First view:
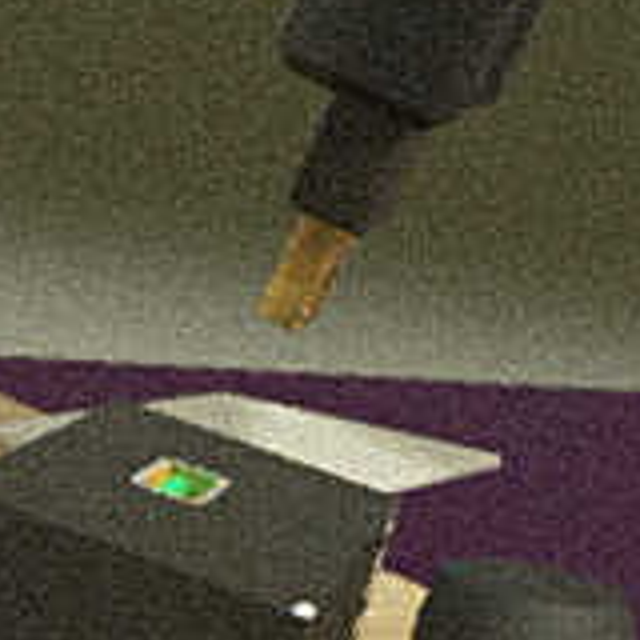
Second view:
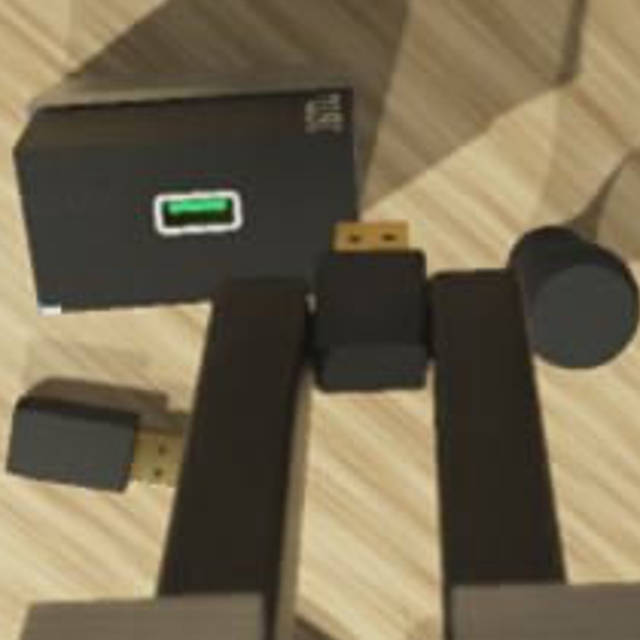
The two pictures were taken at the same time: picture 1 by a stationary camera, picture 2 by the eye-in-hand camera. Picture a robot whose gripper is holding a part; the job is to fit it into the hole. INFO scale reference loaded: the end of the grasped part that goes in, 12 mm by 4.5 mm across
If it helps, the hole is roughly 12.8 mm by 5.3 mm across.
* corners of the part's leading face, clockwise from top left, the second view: (335, 222), (408, 219), (409, 243), (337, 245)
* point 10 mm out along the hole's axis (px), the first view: (213, 378)

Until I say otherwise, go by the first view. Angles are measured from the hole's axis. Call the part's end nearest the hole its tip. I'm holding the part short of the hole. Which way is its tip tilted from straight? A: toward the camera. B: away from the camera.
B

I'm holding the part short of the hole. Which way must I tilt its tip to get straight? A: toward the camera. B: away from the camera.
A
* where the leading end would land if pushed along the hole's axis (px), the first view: (249, 438)
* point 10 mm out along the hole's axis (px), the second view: (194, 233)

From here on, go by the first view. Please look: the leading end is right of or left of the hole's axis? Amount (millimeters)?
5 mm right

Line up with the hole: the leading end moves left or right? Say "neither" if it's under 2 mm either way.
left
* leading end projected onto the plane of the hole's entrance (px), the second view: (368, 204)
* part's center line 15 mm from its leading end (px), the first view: (349, 186)
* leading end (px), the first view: (287, 315)
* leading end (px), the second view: (372, 232)
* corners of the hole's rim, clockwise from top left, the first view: (138, 482), (170, 461), (223, 480), (194, 502)
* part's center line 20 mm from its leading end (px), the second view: (371, 299)

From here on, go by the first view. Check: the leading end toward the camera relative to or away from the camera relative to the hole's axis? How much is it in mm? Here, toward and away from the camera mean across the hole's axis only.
29 mm away
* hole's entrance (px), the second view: (197, 212)

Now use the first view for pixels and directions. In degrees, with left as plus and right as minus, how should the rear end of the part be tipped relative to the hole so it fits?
+8°

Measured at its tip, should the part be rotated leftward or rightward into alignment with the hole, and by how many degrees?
Rightward, 8°
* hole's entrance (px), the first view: (181, 481)

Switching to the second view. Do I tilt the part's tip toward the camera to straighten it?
No.

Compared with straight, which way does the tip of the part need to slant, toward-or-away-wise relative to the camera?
Away from the camera
